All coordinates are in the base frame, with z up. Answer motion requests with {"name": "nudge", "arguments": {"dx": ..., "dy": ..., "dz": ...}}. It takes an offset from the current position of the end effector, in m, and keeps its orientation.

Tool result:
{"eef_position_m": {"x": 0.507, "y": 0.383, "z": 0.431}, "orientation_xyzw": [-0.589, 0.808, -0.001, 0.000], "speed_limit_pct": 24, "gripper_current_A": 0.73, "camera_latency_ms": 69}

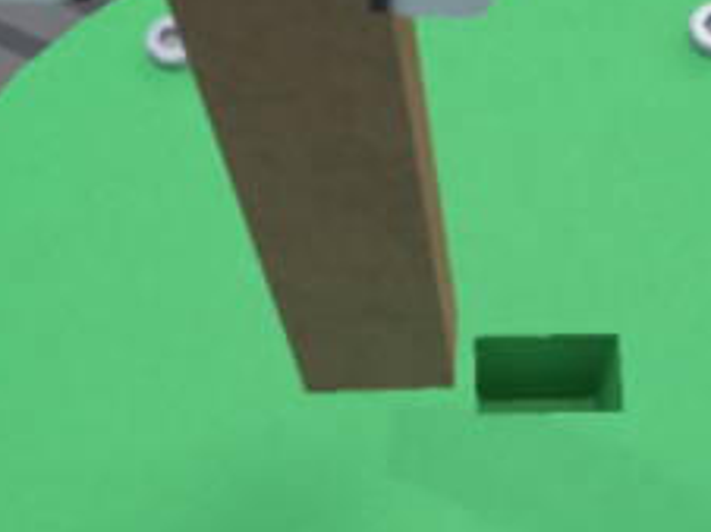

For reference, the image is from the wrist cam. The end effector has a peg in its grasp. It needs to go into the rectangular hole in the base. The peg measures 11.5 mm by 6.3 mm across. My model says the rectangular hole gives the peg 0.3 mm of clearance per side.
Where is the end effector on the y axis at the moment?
0.383 m
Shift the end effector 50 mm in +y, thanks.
{"name": "nudge", "arguments": {"dx": 0.000, "dy": 0.050, "dz": 0.000}}
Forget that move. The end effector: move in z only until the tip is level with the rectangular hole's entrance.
{"name": "nudge", "arguments": {"dx": 0.000, "dy": 0.000, "dz": -0.009}}
